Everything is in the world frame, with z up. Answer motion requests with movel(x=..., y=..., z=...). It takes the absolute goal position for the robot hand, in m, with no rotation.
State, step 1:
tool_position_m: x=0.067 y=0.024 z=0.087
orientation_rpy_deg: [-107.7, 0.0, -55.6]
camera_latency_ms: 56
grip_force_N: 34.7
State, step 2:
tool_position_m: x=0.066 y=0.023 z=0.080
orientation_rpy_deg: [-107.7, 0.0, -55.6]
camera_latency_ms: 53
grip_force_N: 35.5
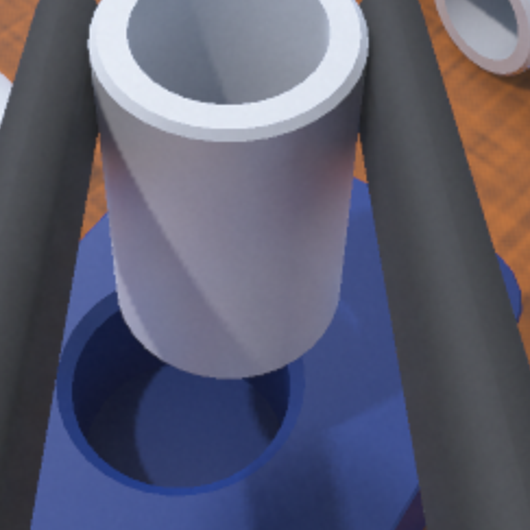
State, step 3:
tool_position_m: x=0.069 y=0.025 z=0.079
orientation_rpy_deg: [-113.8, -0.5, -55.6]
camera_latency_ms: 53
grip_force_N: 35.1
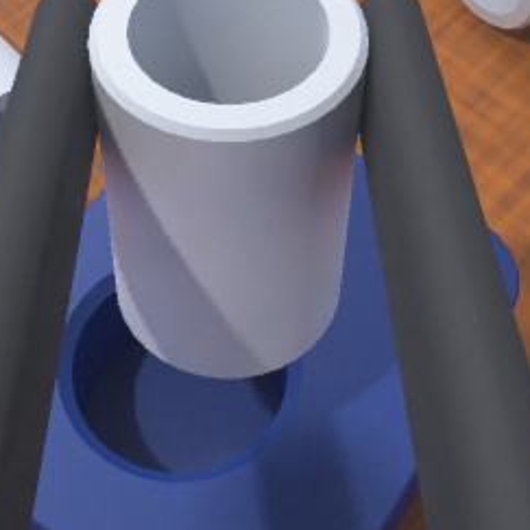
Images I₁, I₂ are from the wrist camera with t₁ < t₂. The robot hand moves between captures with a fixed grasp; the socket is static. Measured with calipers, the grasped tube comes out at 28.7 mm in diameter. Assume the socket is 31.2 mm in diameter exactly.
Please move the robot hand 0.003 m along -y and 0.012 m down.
movel(x=0.069, y=0.022, z=0.067)
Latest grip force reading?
35.1 N
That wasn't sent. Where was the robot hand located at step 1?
x=0.067 y=0.024 z=0.087
